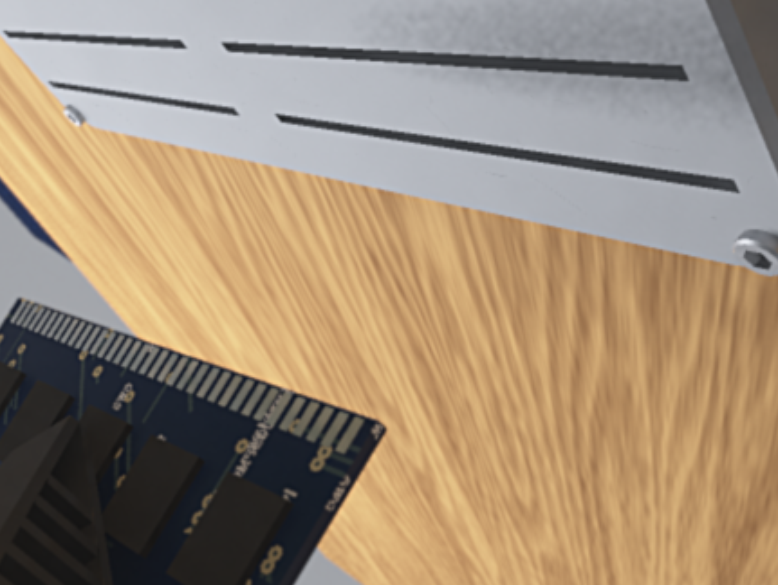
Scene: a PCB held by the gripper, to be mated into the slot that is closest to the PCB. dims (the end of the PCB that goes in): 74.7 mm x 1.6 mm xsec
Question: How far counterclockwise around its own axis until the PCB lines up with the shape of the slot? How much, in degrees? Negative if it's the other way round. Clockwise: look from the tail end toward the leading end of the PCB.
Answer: -1
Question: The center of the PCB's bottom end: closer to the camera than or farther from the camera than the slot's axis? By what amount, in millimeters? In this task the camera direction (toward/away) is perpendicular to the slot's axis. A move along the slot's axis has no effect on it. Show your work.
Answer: Leading end at (157, 346), slot at (397, 56)
Gap along the axis ≈ 44.6 mm
Pushed straight in, it lands at (393, 62)
Its miss has a component of 6.8 px farther from the camera
Scale that way ≈ 4.03 px/mm
Offset = 6.8 / 4.03 = 1.7 mm
So: Farther, 1.7 mm
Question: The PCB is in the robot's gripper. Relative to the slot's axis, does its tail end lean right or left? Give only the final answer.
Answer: Right
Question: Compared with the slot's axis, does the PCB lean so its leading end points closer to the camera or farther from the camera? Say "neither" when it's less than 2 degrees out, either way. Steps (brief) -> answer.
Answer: If it were straight, the PCB would be seen about 82° from end-on
It's seen about 81° from end-on
Its tail end leans 82 - 81 = 1° closer to the camera, so its leading end points farther from the camera
So: neither
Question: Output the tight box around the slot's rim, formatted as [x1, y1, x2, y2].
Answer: [224, 42, 677, 80]
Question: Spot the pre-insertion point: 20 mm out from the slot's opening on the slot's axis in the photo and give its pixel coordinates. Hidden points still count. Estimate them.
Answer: (290, 184)
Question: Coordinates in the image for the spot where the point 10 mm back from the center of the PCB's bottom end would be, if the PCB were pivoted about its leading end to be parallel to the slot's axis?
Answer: (103, 411)
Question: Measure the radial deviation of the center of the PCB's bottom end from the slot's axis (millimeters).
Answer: 1.7 mm
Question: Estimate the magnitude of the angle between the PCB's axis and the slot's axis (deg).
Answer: 8 degrees
